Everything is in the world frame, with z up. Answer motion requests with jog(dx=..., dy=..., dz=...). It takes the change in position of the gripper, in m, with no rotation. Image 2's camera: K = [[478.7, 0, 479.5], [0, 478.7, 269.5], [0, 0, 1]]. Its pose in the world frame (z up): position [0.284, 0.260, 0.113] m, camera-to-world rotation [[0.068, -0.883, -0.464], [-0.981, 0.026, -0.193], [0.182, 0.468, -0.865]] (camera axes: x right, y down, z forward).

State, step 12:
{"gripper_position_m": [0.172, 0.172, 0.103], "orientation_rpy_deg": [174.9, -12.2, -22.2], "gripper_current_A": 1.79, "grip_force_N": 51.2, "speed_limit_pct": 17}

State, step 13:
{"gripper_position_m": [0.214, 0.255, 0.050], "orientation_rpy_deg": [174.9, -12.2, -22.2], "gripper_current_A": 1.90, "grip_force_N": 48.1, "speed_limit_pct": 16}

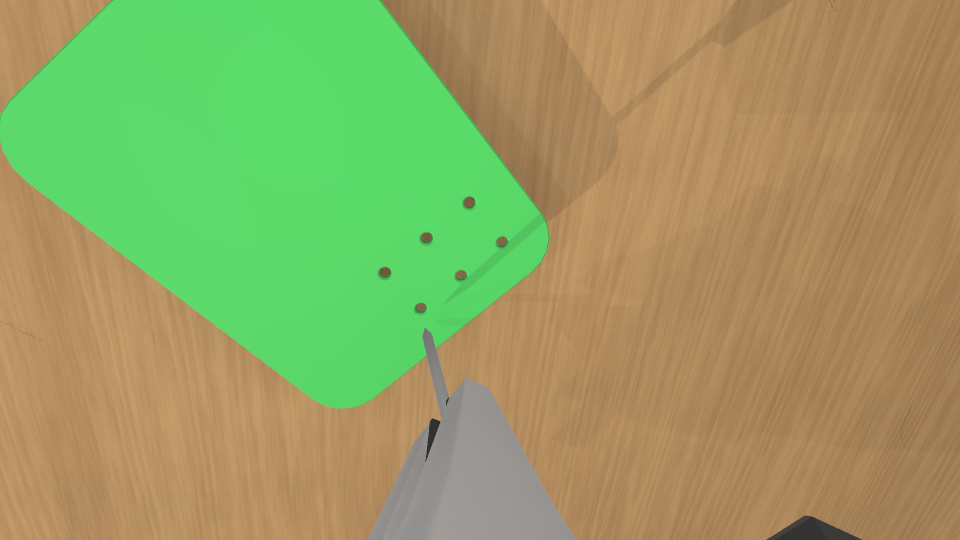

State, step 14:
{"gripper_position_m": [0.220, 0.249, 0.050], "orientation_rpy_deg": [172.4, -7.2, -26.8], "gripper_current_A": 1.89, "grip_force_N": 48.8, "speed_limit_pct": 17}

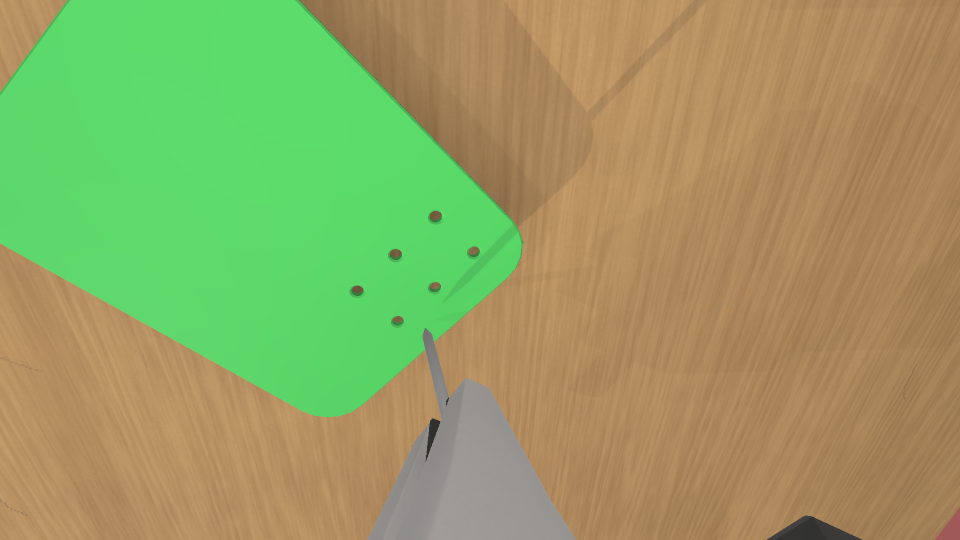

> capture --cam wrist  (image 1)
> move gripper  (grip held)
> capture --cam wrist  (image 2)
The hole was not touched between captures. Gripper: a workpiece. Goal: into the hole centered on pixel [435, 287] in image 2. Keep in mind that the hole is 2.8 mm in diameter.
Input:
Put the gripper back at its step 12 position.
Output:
jog(dx=-0.048, dy=-0.077, dz=0.053)

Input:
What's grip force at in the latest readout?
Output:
48.8 N

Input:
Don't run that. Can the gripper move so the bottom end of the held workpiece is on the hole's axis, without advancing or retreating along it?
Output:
jog(dx=0.009, dy=-0.003, dz=0.000)

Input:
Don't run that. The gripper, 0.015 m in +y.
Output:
jog(dx=0.000, dy=0.015, dz=0.000)
